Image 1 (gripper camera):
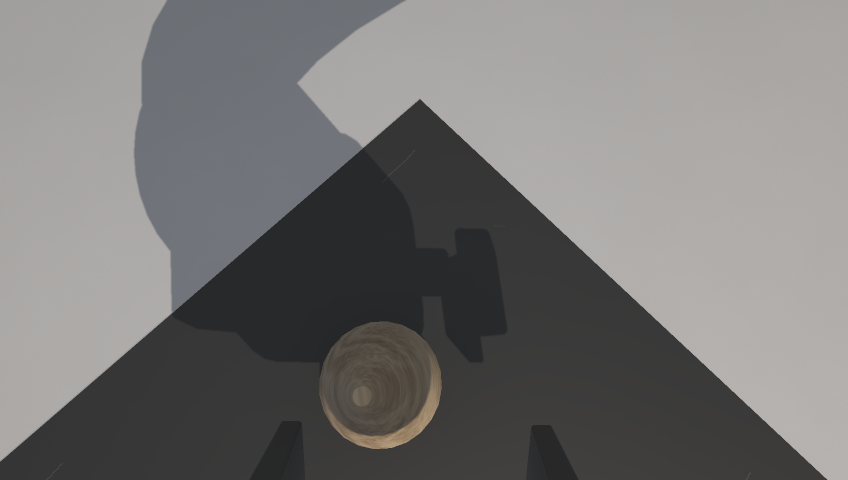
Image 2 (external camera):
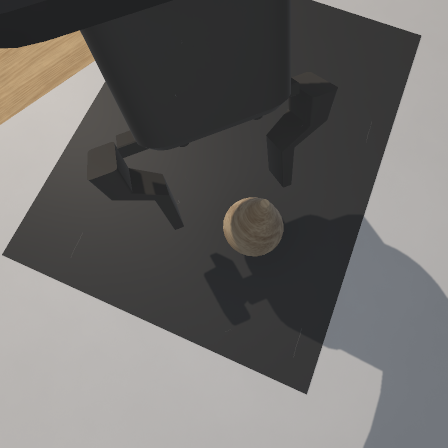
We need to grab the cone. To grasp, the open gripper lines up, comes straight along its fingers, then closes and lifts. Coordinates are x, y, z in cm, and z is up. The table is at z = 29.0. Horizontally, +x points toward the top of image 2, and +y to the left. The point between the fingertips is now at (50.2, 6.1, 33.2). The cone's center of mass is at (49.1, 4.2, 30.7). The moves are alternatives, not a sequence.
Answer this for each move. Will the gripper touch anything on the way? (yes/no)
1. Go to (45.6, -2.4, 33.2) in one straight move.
no
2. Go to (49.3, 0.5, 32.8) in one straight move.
yes
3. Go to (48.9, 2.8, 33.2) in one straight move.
no
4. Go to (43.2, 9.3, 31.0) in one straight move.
yes
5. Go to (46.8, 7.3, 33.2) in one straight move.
yes
